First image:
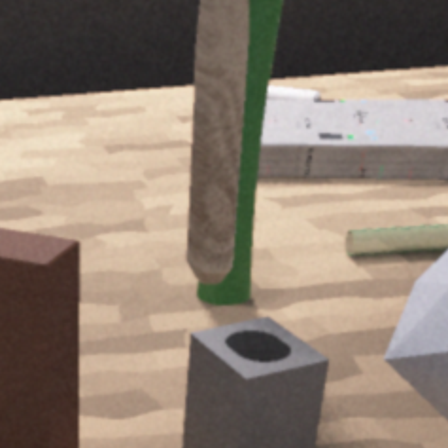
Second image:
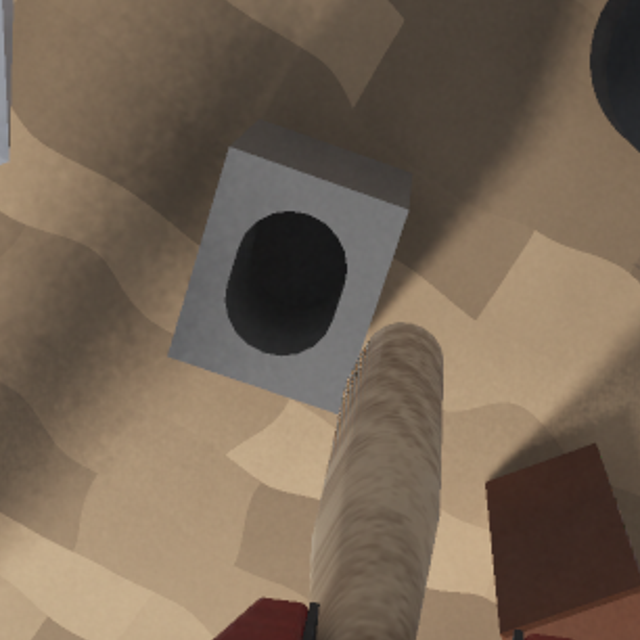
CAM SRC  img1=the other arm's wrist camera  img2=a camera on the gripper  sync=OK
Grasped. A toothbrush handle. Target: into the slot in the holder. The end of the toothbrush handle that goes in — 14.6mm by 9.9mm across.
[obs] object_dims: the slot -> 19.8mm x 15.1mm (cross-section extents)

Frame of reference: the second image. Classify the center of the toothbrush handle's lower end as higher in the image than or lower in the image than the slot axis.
lower
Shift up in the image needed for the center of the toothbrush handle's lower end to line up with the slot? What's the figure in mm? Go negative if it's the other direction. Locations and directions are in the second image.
6.4
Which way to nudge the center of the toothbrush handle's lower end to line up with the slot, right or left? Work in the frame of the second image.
left
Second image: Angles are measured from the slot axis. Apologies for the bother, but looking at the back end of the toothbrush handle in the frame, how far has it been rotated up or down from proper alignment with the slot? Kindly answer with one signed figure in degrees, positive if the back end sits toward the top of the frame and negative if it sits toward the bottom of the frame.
-2°
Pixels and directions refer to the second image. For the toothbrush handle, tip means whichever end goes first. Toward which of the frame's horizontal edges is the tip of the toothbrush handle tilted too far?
Toward the top edge
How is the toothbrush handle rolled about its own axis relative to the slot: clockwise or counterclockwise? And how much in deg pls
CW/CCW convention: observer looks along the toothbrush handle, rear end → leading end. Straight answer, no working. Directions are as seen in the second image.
10 degrees clockwise
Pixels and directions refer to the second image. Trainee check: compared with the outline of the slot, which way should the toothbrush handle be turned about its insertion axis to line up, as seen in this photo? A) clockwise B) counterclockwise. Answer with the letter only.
B
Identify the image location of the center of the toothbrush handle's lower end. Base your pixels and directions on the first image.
[208, 277]
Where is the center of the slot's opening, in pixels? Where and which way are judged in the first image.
[257, 345]
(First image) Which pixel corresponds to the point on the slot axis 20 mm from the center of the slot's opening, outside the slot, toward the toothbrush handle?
[266, 275]
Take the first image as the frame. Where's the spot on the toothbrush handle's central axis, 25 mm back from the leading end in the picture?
[214, 178]
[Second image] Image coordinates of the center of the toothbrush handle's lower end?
[394, 369]
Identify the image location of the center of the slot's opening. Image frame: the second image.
[285, 284]
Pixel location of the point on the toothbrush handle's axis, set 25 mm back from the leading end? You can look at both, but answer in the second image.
[387, 431]
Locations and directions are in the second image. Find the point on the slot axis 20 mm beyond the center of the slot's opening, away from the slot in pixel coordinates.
[272, 314]
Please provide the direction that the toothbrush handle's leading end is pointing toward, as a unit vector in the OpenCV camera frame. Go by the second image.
[0.03, -0.40, 0.91]
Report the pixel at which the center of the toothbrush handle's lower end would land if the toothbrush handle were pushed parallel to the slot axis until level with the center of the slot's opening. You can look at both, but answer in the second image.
[398, 332]
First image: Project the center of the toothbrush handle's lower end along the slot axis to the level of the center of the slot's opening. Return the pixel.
[201, 356]
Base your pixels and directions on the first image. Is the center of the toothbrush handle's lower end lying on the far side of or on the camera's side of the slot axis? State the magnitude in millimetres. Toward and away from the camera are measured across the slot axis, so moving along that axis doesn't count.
8.0 mm to the camera's side
